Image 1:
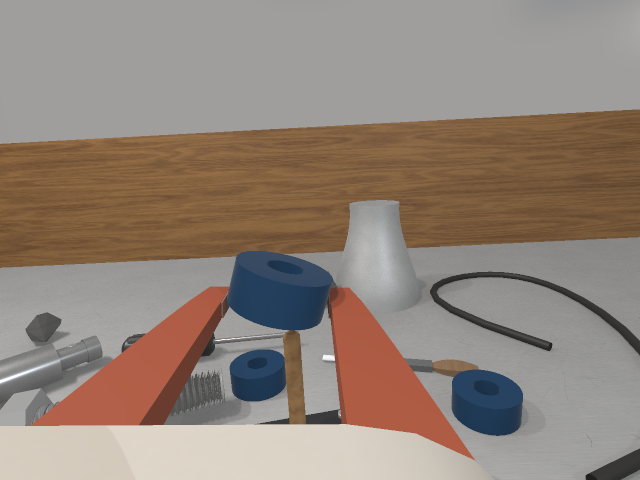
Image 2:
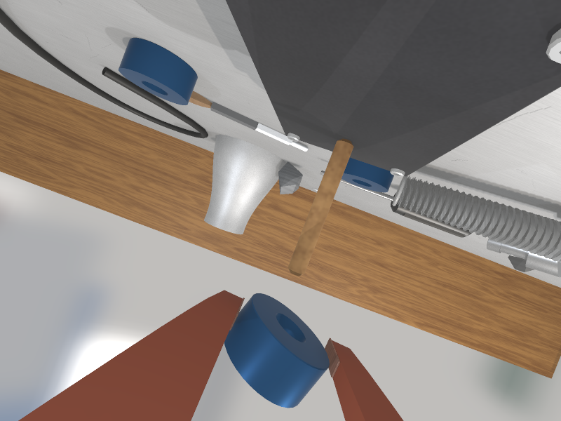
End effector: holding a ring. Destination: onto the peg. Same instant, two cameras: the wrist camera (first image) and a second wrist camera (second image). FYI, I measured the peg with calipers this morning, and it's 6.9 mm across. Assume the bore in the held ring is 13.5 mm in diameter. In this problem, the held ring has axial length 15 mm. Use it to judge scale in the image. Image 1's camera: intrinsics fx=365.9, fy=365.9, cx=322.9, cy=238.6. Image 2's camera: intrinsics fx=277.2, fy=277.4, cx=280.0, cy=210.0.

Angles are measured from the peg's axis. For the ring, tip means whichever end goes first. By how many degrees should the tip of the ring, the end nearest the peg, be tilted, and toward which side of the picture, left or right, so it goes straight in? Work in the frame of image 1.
18° to the right
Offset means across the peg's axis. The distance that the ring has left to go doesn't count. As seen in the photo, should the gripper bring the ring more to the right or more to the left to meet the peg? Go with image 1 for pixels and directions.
It should bring it more to the right.
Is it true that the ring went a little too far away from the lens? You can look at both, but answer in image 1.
No
